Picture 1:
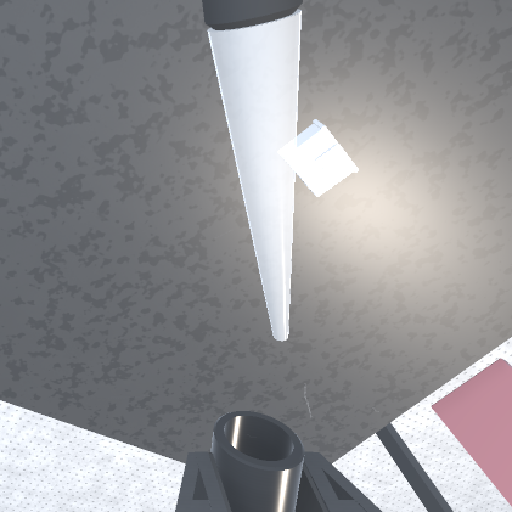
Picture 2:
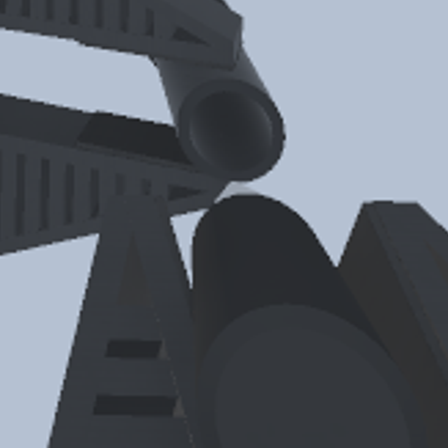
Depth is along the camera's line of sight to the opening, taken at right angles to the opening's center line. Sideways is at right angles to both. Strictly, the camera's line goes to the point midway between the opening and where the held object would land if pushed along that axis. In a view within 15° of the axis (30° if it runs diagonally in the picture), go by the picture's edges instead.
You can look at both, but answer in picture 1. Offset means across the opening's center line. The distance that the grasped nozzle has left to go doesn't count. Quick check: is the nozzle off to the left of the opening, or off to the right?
It's off to the right.
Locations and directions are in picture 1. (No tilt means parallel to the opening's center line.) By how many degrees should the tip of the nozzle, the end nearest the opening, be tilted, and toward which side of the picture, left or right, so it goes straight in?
10° to the left
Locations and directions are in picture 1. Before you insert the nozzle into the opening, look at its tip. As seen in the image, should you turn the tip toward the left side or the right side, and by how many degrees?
The left side, 10 degrees
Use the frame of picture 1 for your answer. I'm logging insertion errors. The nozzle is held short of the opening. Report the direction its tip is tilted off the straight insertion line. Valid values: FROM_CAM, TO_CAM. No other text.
FROM_CAM
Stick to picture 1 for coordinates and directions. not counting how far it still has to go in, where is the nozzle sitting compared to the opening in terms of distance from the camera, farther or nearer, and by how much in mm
nearer, 2.2 mm
